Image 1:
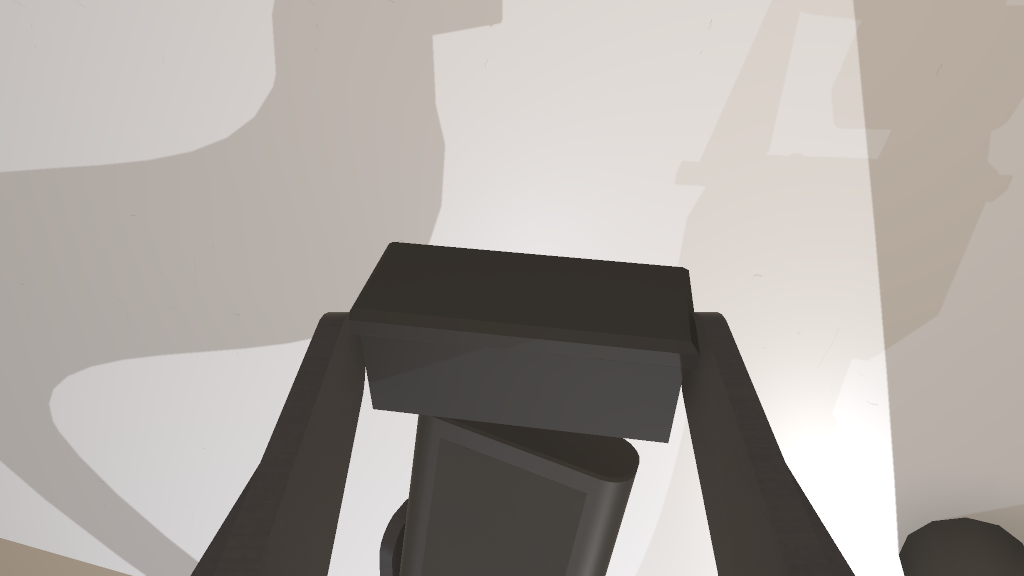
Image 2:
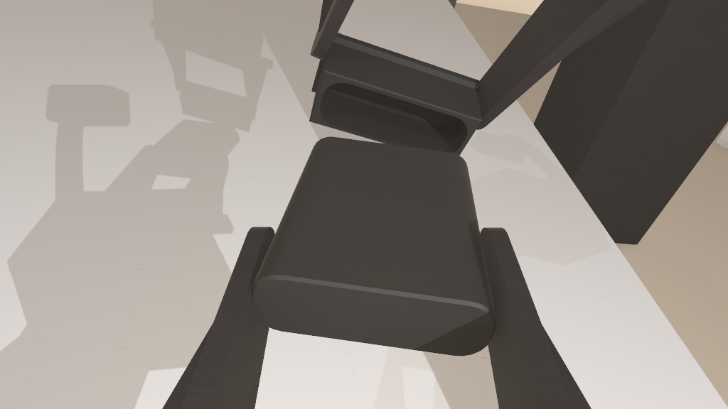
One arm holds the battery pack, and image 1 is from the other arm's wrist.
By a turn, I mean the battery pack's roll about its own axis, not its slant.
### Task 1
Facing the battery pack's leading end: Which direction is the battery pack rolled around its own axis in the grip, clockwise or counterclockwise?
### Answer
counterclockwise
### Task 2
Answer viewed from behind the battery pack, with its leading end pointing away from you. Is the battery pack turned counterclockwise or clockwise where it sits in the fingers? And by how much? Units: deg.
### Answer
clockwise, 6°
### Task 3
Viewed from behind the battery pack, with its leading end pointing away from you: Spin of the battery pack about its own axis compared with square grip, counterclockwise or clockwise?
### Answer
clockwise
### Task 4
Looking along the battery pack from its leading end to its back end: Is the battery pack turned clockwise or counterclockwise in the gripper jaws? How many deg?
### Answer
counterclockwise, 6°
